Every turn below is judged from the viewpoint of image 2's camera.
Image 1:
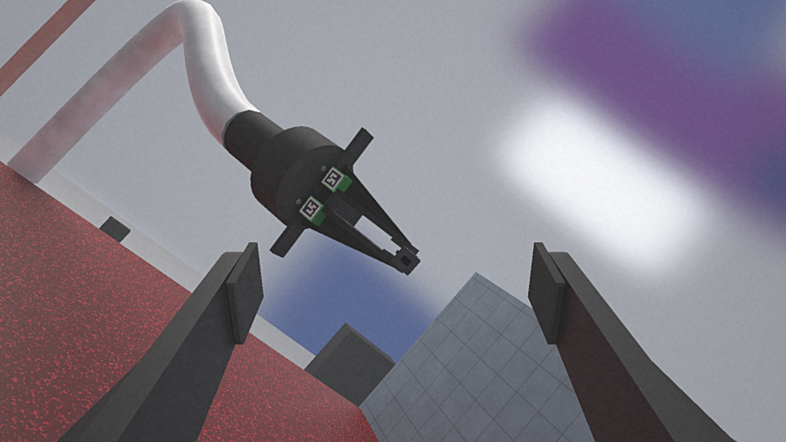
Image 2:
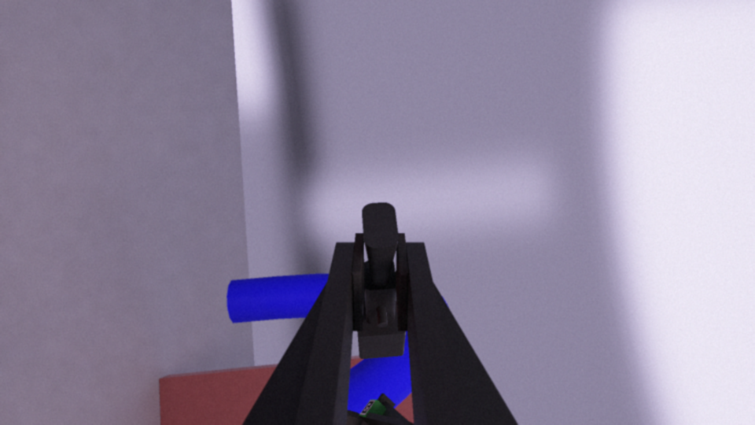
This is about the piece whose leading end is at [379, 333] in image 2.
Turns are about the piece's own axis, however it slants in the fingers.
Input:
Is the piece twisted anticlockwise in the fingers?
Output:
yes
